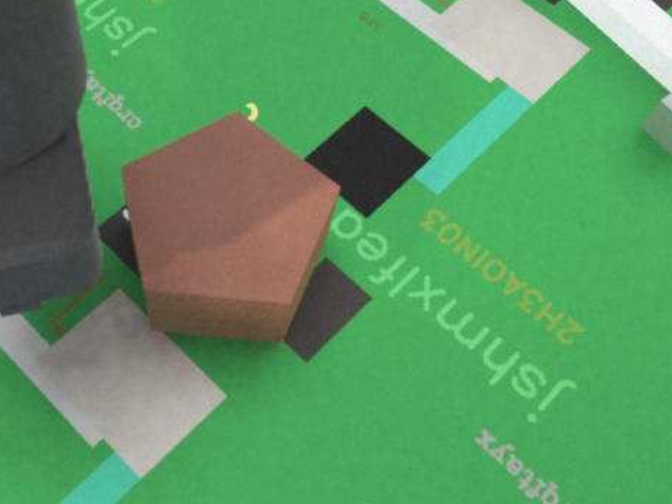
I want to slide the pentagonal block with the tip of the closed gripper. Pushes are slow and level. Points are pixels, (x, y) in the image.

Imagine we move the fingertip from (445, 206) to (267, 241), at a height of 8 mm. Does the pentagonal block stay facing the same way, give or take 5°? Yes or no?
Yes

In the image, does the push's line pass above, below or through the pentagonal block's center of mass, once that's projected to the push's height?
Through it

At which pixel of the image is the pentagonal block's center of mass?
(225, 233)

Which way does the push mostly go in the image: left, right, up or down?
left
